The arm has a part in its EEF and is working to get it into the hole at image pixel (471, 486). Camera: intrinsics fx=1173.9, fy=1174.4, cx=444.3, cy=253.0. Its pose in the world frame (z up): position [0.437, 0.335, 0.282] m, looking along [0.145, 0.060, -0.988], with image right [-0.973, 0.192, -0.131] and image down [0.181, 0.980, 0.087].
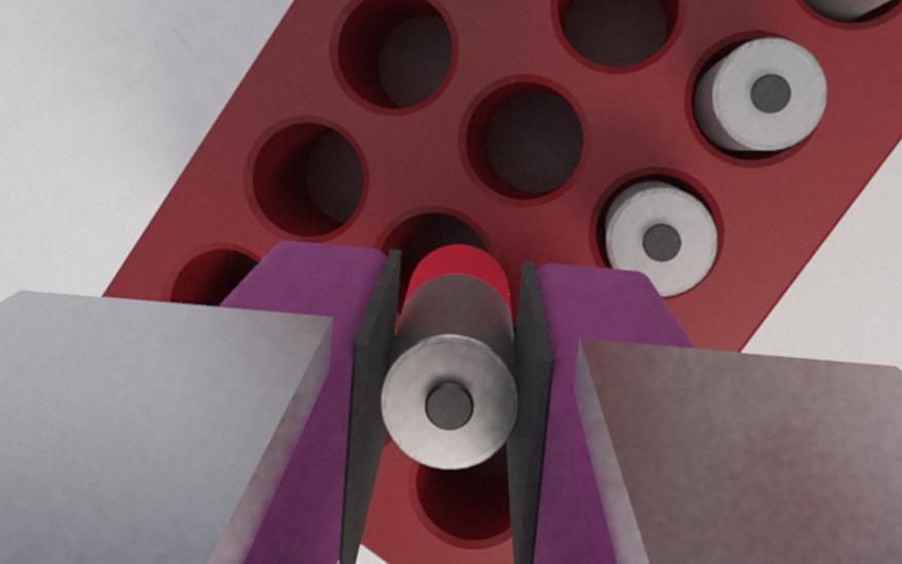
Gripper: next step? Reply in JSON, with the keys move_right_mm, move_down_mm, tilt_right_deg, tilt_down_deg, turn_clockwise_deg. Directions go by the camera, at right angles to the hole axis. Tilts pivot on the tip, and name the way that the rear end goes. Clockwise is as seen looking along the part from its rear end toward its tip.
{"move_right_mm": 1.3, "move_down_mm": 29.8, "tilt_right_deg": -6, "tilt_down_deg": -6, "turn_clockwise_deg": 0}

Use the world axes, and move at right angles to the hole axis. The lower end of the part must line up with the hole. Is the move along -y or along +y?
+y

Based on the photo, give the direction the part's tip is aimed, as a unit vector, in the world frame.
[0.08, -0.12, -0.99]

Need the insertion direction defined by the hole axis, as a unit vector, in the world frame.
[0.00, 0.00, -1.00]

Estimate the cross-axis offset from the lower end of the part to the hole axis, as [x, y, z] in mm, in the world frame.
[4.5, 29.5, 0.0]

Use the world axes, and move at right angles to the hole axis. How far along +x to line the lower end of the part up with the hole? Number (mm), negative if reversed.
5
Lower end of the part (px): (459, 293)
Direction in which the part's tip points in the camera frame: [0.03, -0.19, 0.98]
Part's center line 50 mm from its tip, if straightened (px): (400, 352)
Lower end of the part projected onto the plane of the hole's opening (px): (463, 288)
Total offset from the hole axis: 30 mm
